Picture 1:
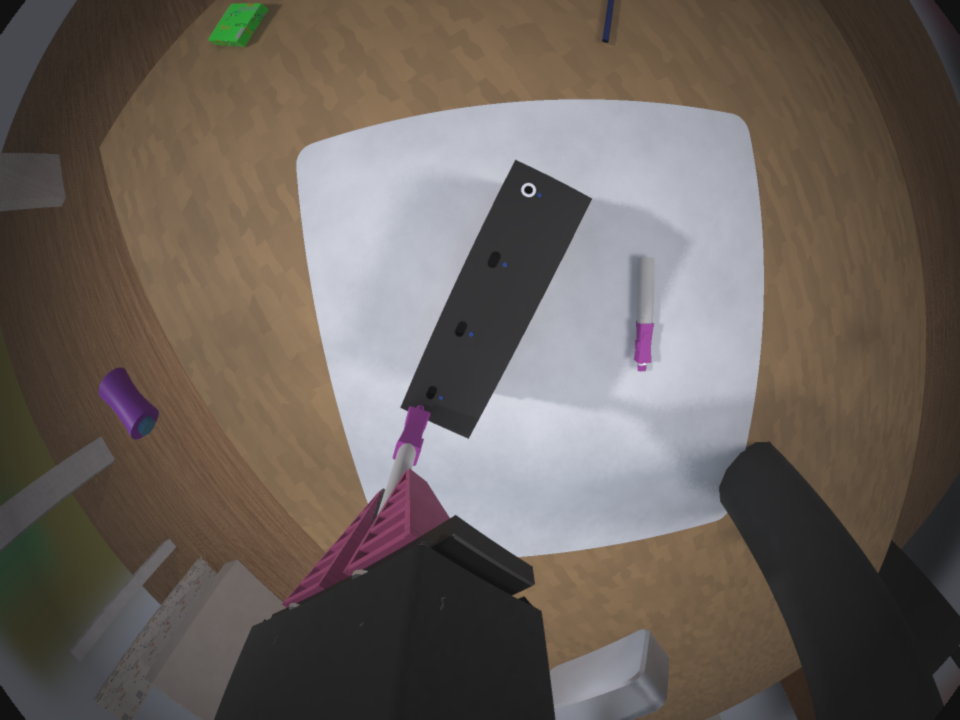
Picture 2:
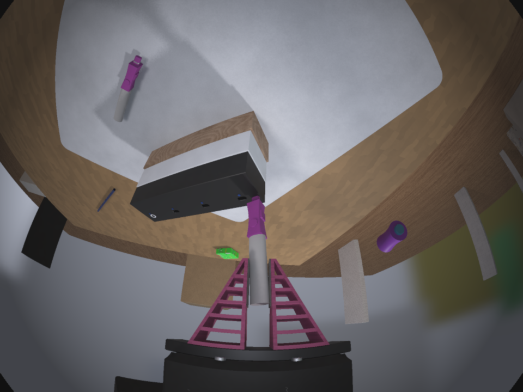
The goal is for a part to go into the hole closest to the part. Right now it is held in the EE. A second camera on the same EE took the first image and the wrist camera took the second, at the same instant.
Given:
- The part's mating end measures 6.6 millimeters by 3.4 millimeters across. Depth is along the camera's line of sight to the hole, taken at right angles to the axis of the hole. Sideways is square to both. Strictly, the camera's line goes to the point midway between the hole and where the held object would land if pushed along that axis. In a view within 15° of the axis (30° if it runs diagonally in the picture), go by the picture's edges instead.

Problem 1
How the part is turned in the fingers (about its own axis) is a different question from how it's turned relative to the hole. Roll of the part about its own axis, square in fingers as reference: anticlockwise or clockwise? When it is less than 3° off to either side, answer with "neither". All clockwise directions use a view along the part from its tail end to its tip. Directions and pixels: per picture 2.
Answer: anticlockwise
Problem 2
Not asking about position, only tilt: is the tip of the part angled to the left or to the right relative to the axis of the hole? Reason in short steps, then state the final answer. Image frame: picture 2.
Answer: Tip at [255, 197]
50 mm back along its center line: [258, 260]
If it were straight, that would be at [252, 263]
The difference has a component of 4.9 px to the right
At about 1.63 px/mm, that's 4.9 / 1.63 = 3.0 mm
Its tail end leans asin(3.0 / 50) = 3° that way, so its tip points to the left
=> left
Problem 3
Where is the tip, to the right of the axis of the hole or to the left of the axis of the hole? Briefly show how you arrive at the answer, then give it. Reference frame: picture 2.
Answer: Tip at [255, 197], hole at [242, 198]
Gap along the axis ≈ 0.5 mm
Pushed straight in, it lands at [255, 197]
Its miss has a component of 13.5 px to the right
Scale that way ≈ 1.32 px/mm
Offset = 13.5 / 1.32 = 10.2 mm
=> right
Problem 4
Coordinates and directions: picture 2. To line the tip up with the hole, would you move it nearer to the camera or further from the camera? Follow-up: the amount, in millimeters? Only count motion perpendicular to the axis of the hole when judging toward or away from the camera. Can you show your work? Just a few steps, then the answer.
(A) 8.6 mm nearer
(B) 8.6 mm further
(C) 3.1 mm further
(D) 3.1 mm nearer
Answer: Picture 2: tip at [255, 197], hole at [242, 198]
Picture 1: tip at [419, 410], hole at [431, 393]
Let g be the gap along the axis, d the offset away from picture 2's camera, and s the offset to the right in picture 2
s ≈ 10.2 mm
In picture 2 it looks -1.6 mm out along the axis: 0.83 g + 0.56 d - 0.02 s = -1.6
In picture 1 it looks -1.6 mm across the axis (right is positive): -0.9 d - 0.43 s = -1.6
Solving: g = 0.4 mm, d = -3.1 mm
=> C
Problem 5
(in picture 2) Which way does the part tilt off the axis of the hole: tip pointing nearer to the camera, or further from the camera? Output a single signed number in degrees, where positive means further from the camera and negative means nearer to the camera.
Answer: +7
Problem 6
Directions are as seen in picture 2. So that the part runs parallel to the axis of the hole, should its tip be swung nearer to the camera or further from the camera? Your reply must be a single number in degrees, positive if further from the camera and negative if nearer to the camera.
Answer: -7
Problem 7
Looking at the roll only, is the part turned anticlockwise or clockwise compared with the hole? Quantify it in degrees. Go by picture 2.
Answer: 6° anticlockwise
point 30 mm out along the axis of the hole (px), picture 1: [418, 421]
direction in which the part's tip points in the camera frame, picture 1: [0.02, -0.41, 0.91]
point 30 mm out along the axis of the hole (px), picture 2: [238, 234]
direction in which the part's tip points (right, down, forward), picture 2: [-0.05, -0.74, 0.67]
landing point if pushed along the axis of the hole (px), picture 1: [420, 409]
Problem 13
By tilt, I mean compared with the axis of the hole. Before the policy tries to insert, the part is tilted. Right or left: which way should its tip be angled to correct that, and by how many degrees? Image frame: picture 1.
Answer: Right, 5 degrees
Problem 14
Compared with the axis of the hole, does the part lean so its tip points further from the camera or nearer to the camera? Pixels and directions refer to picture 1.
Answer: nearer
